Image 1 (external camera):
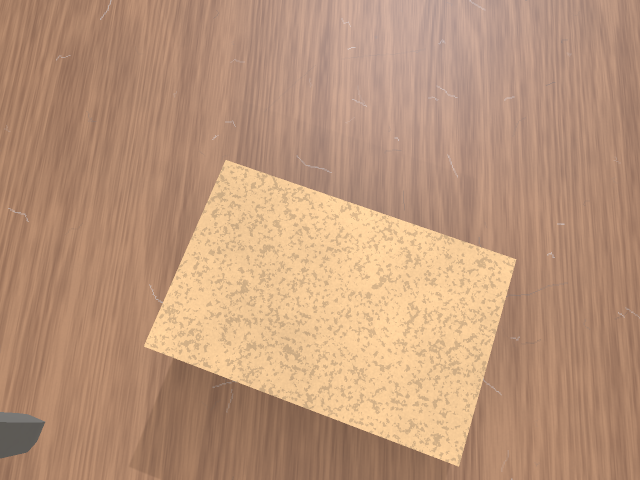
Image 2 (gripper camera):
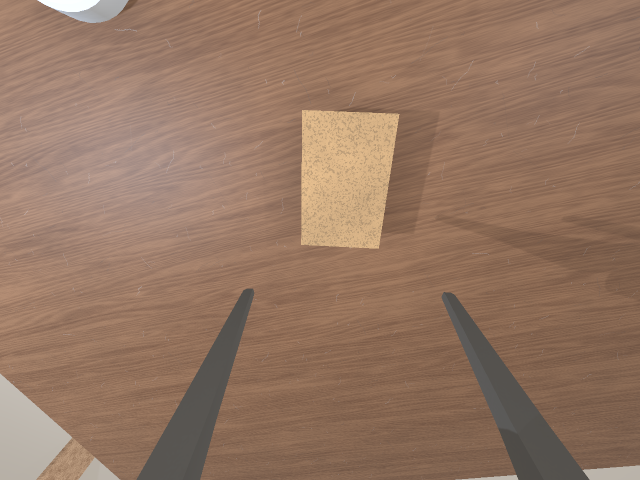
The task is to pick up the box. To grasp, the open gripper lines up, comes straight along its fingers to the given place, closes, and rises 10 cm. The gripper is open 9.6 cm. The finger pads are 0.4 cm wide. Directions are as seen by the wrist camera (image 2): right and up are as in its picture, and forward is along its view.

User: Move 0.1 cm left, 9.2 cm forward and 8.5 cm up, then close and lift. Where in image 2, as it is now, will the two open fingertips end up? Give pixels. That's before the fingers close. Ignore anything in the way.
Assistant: [281, 175] and [386, 175]

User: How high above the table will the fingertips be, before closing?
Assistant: 1.4 cm

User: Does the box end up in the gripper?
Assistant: Yes

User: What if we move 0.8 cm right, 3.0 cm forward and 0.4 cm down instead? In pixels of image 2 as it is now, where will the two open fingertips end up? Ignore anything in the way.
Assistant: [279, 287] and [430, 289]

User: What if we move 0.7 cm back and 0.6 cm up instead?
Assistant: [249, 281] and [450, 285]

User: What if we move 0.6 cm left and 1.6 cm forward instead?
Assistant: [251, 284] and [418, 288]

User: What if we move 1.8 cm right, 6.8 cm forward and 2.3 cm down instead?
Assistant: [299, 300] and [420, 302]
